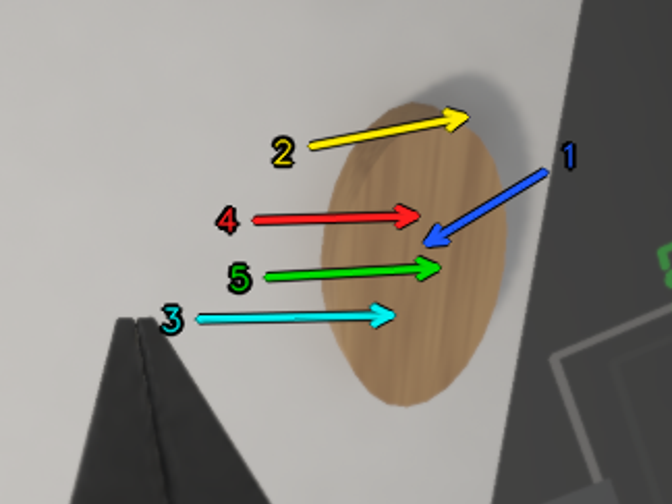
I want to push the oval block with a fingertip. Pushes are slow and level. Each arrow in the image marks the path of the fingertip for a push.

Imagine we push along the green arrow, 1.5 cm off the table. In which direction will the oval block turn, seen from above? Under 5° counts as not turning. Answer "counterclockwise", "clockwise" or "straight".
straight
